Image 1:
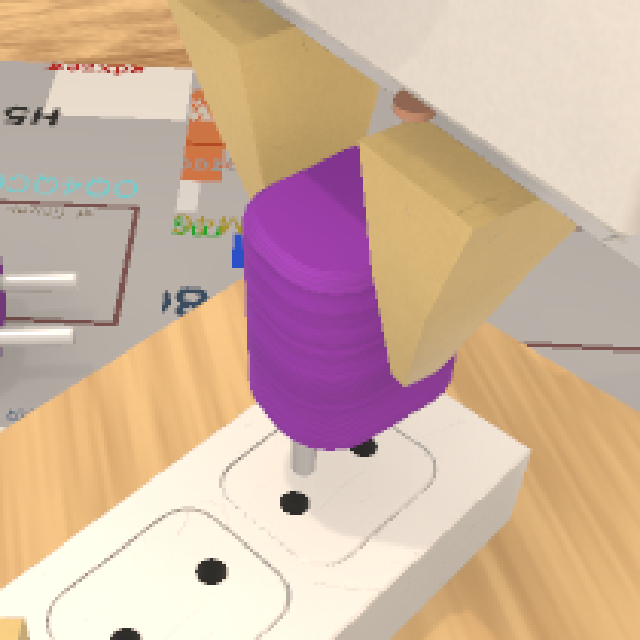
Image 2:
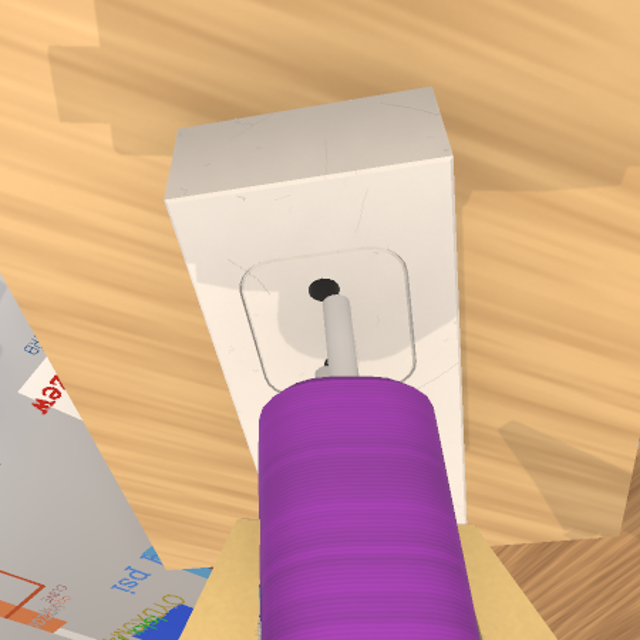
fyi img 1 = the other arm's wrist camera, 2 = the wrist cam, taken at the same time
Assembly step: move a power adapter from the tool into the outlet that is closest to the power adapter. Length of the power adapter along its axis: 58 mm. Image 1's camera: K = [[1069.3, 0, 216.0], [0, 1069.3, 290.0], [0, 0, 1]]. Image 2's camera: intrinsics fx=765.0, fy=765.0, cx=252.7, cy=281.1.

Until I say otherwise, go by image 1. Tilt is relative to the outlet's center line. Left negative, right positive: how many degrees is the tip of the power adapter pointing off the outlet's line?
3°
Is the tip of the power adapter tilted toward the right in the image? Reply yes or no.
yes
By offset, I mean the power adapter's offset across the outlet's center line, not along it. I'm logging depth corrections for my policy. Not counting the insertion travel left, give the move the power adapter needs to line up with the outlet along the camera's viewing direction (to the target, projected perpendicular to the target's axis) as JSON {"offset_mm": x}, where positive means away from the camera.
{"offset_mm": -3}
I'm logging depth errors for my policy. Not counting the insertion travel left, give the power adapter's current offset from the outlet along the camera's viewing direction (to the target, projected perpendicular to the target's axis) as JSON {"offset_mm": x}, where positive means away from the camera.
{"offset_mm": 3}
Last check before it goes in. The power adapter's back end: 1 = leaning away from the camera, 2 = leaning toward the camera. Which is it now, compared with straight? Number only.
2
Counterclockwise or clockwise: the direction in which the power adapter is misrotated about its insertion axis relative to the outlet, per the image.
clockwise
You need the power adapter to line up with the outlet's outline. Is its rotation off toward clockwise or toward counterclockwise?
It's off toward clockwise.
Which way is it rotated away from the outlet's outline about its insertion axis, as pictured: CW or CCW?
CW
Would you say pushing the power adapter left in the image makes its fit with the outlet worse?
No
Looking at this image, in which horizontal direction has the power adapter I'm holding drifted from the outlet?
To the right.
